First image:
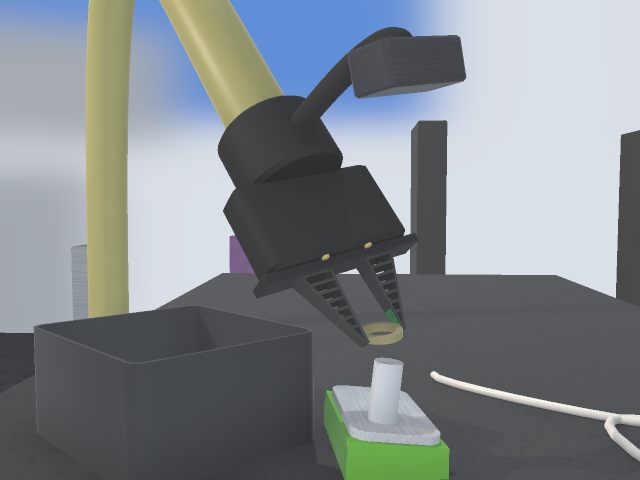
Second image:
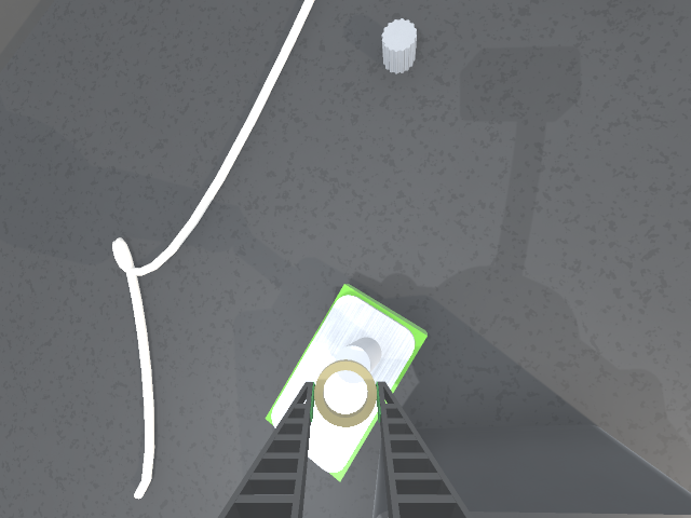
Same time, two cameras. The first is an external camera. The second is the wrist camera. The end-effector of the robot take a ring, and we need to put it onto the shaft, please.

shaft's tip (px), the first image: (388, 361)
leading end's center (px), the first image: (381, 336)
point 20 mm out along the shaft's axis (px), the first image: (392, 327)
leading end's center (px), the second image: (345, 390)
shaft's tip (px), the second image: (352, 364)
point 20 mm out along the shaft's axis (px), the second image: (340, 374)
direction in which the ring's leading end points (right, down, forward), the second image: [0.00, 0.15, 0.99]
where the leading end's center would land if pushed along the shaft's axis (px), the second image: (352, 383)
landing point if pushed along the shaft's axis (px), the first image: (379, 357)
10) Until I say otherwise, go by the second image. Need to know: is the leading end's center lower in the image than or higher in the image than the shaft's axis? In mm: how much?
lower, 8.3 mm
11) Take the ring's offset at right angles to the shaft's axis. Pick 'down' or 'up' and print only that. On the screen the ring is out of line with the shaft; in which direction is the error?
down
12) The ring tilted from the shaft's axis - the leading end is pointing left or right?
left
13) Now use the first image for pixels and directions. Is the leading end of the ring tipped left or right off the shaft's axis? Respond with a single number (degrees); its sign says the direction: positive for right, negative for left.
10
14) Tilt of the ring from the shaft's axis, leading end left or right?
right
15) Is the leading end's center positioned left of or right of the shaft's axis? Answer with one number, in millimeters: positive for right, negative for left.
-5.9
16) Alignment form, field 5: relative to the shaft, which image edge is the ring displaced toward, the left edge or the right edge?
Left edge
